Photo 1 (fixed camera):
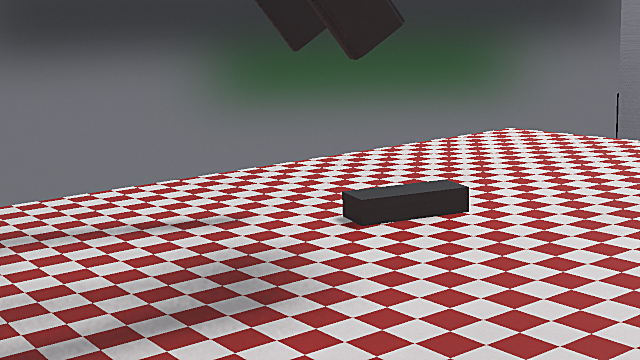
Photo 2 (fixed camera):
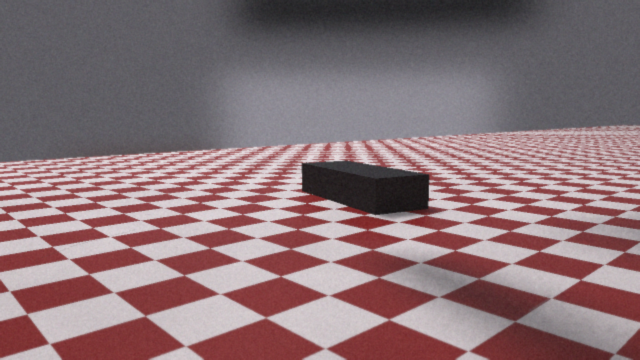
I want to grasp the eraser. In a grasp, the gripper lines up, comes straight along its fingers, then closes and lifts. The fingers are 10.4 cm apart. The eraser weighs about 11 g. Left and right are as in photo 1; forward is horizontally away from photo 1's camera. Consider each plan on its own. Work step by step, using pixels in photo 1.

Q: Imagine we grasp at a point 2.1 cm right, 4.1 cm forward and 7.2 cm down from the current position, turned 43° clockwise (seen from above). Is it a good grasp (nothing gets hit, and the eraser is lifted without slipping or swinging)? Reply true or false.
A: Open fingertips: (332, 211) and (431, 170)
Their height above the table: 0.9 cm
Way in: clear.
The fingers overlap it by 0.9 cm from their tips.
They meet a corner or a slope.
That's too steep for friction to hold.
Answer: false

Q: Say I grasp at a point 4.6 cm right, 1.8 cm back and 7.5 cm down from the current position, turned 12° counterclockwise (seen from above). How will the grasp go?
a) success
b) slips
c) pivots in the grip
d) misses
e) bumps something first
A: Open fingertips: (396, 198) and (543, 249)
Their height above the table: 0.7 cm
Way in: a finger hits the eraser at (359, 190).
Answer: e

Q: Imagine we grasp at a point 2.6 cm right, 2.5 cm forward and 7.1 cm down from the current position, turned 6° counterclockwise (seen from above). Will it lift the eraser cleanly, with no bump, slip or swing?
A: Open fingertips: (361, 174) and (453, 215)
Their height above the table: 1.1 cm
Way in: clear.
The fingers overlap it by 0.8 cm from their tips.
Width at the pads: 2.2 cm
Once gripped, the pads press on it head-on.
Weight: about 11 g
Center of mass: (405, 201)
The pads can hold that.
Answer: Yes.

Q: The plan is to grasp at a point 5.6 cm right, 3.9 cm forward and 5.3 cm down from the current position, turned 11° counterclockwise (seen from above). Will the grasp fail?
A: Open fingertips: (406, 135) and (527, 163)
Their height above the table: 2.8 cm
Way in: clear.
Between the pads: nothing. They close 1.9 cm to the side of it.
Answer: Yes.

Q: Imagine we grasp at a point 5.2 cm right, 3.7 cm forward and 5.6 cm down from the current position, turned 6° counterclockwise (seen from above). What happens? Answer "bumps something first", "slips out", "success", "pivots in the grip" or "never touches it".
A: Open fingertips: (408, 140) and (511, 171)
Their height above the table: 2.6 cm
Way in: clear.
Between the pads: nothing. They close 1.0 cm short of it.
Answer: never touches it
